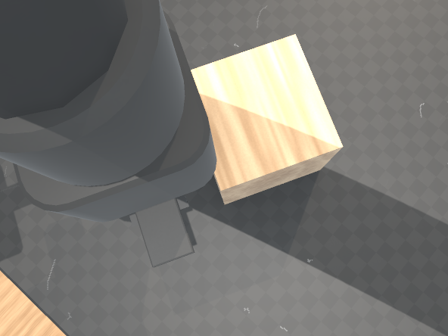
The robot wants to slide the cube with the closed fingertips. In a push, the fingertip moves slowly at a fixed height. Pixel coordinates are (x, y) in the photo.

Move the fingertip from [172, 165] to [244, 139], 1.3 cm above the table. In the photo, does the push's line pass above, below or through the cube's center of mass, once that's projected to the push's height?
Through it

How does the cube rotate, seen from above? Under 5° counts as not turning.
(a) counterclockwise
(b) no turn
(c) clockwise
b
